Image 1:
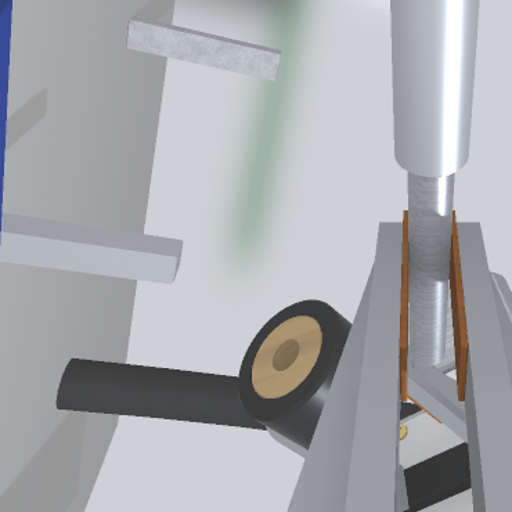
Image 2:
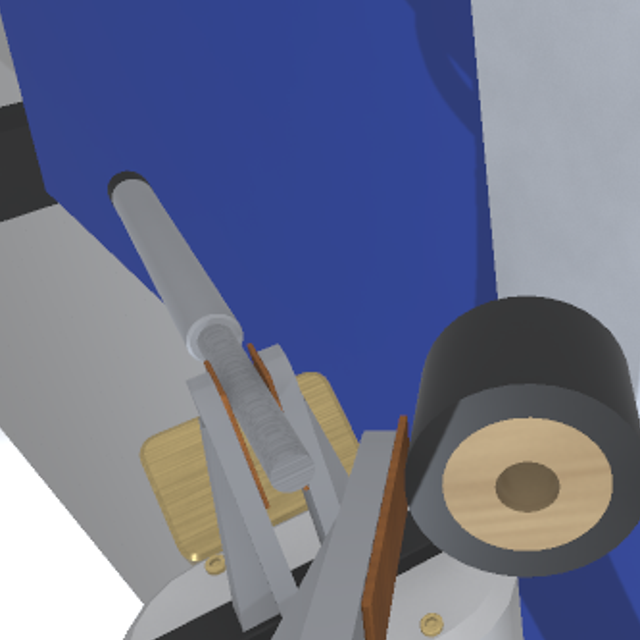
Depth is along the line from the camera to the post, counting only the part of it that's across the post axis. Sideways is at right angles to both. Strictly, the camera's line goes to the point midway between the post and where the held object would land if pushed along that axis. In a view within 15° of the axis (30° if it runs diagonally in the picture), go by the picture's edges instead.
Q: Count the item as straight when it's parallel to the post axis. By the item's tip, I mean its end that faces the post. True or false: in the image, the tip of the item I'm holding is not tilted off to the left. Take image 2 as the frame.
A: True

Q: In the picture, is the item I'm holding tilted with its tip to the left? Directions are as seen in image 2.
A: No

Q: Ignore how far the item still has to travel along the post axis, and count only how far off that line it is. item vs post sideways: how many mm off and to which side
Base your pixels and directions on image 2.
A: 33 mm, right

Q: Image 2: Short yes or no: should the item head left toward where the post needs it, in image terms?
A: Yes

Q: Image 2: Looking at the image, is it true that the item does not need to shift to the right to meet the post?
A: Yes
